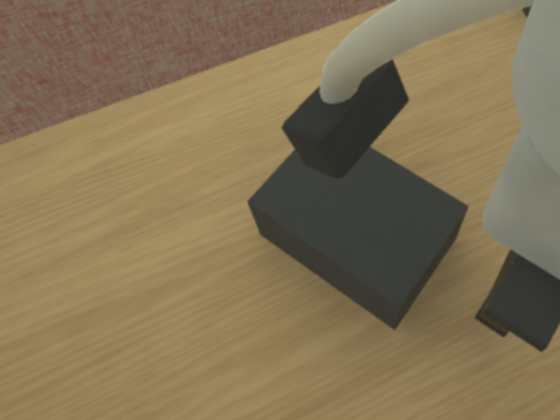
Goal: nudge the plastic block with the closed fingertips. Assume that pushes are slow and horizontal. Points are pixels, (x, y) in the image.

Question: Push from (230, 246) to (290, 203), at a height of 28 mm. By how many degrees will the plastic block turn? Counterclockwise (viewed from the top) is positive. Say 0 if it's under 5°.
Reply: -18

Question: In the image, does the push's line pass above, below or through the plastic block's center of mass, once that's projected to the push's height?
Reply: Above it

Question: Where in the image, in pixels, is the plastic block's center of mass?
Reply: (357, 221)

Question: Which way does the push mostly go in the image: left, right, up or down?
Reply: right
